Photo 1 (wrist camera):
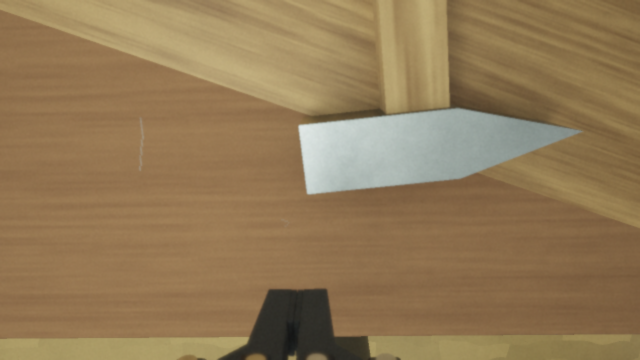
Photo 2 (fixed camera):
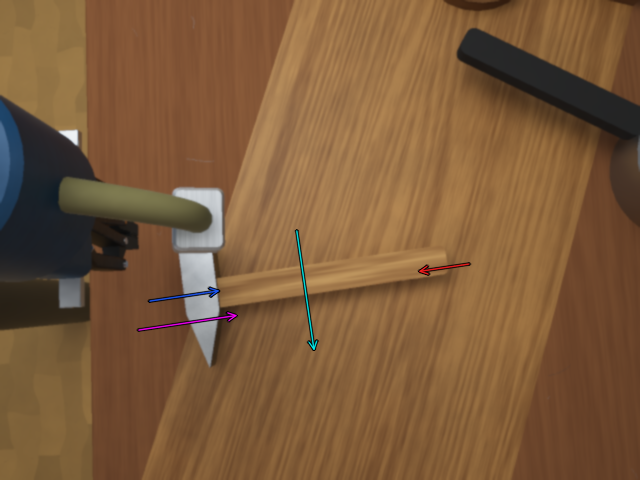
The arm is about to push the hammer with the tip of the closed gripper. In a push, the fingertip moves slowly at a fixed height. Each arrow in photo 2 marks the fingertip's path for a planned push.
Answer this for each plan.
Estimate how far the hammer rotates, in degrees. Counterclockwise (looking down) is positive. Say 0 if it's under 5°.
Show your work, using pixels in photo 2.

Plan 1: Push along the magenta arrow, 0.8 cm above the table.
Center of mass: [217, 289]
Path: [138, 330] to [235, 315]
Looking along the push, its line passes 2.2 cm right of the center of mass.
Pushing on the right turns it counterclockwise.
Answer: 36
